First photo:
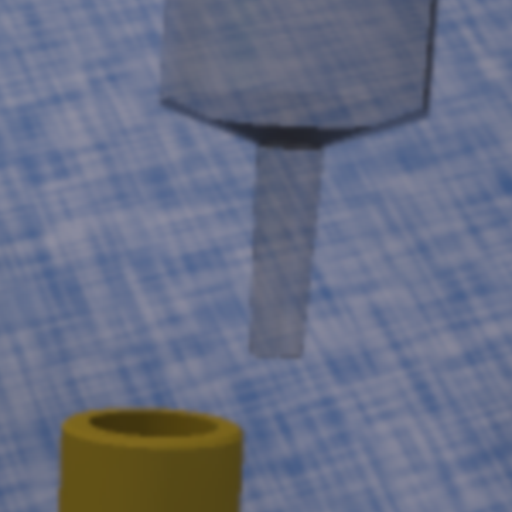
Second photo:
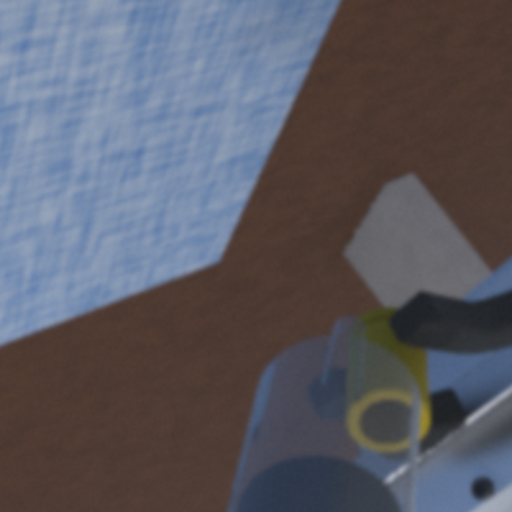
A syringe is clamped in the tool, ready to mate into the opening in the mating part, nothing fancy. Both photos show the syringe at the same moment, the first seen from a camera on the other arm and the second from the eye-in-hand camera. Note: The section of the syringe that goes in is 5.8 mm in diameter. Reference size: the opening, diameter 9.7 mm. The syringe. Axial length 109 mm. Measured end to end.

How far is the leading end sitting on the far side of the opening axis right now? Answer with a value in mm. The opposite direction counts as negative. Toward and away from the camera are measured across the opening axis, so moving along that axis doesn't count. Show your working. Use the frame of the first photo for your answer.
The first photo: leading end at (275, 356), opening at (153, 423)
The second photo: leading end at (350, 329), opening at (388, 422)
Let g be the gap along the axis, d the offset away from the first photo's camera, and s the offset to the right in the first photo
s ≈ 9.4 mm
In the first photo it looks 6.2 mm out along the axis: 0.98 g + 0.19 d - 0.01 s = 6.2
In the second photo it looks -14.1 mm out along the axis: 0.64 g - 0.58 d - 0.5 s = -14.1
Solving: g = 2.7 mm, d = 19.2 mm
Final answer: 19.2
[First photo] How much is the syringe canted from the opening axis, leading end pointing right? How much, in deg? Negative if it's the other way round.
-1
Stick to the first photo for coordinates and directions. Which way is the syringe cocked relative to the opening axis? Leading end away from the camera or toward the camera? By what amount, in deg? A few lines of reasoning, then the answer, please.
If it were straight, the syringe would be seen about 82° from end-on
It's seen about 88° from end-on
Its back end leans 88 - 82 = 6° away from the camera, so its leading end points toward the camera
Final answer: 6° toward
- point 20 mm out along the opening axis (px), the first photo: (165, 150)
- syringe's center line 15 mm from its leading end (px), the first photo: (288, 180)
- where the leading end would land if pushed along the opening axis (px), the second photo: (350, 318)
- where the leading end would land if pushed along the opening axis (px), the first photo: (273, 387)
